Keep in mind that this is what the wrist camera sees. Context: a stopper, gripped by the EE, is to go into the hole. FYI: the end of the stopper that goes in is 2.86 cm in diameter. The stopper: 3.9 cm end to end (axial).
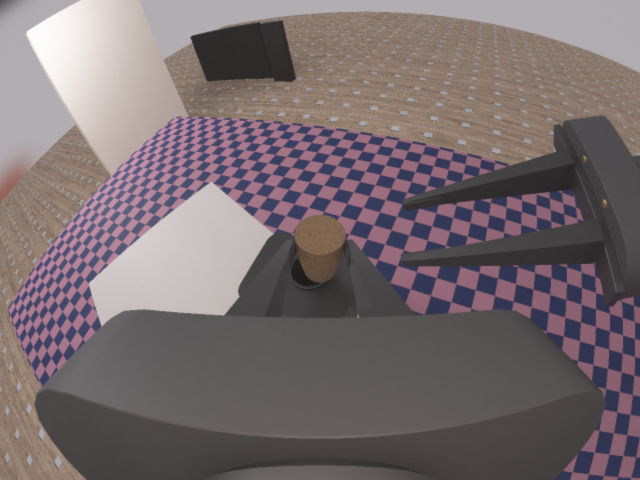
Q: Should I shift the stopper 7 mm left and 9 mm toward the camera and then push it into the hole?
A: Not yet. That move goes the wrong way. Tilt the stopper's top 9° left and 3° away from the camera, pivoting on its leading end. Shift the stopper 7 mm left and 9 mm away from the camera. Then slide it straight in.
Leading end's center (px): (320, 268)
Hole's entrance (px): (310, 269)
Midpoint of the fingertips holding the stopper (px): (319, 244)
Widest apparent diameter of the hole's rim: 40 px
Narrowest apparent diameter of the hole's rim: 33 px
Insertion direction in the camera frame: [0.16, 0.60, 0.78]
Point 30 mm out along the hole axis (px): (301, 245)
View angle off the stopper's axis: 32°
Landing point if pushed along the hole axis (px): (322, 276)
